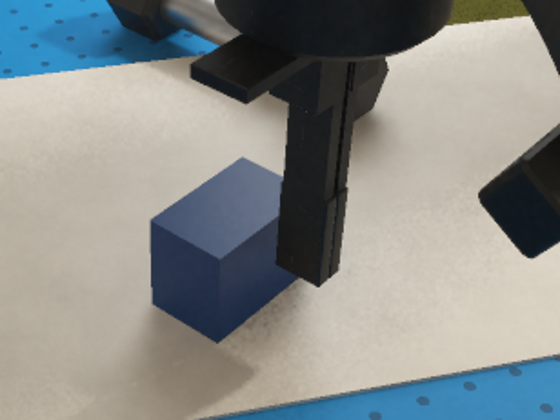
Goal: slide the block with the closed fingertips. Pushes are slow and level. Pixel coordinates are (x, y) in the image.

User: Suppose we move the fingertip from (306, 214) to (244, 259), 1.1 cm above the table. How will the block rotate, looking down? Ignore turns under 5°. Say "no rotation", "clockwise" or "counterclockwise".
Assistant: no rotation

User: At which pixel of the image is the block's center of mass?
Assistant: (230, 248)

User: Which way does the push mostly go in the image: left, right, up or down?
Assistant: left
